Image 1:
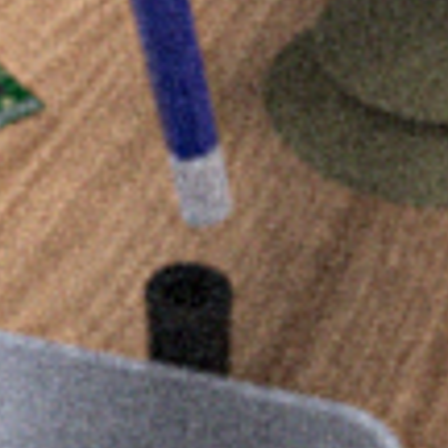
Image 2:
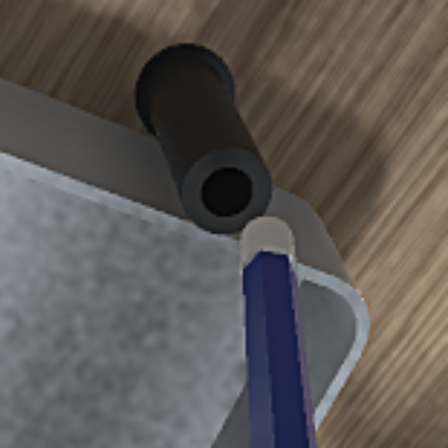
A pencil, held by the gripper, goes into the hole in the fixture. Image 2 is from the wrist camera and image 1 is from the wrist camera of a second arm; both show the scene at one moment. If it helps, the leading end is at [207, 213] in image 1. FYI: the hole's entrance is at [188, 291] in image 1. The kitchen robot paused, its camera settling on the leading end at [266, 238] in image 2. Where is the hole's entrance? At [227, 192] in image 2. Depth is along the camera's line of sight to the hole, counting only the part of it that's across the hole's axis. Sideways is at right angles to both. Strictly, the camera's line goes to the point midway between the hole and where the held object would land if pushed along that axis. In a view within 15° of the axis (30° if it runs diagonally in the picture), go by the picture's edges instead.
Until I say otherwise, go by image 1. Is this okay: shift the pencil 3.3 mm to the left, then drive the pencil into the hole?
Not yet. Swing the pencil's back end 10 degrees to the right, pivoting on its leading end. Then make that move, and guide it straight in.
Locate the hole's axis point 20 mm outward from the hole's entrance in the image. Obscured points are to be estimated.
[187, 202]
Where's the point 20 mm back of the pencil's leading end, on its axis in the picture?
[184, 112]
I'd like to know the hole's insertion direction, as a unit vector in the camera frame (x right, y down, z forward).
[-0.01, 0.63, 0.78]
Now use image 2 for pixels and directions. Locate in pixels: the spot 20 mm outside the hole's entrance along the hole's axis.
[250, 245]
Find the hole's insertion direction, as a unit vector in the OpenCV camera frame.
[-0.18, -0.62, 0.76]
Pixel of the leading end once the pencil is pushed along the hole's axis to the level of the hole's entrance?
[245, 193]
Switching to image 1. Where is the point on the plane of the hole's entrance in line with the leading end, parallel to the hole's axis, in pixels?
[206, 291]
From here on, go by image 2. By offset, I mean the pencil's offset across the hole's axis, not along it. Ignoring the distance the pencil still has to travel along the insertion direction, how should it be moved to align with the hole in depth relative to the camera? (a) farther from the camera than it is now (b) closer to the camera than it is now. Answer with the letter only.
b
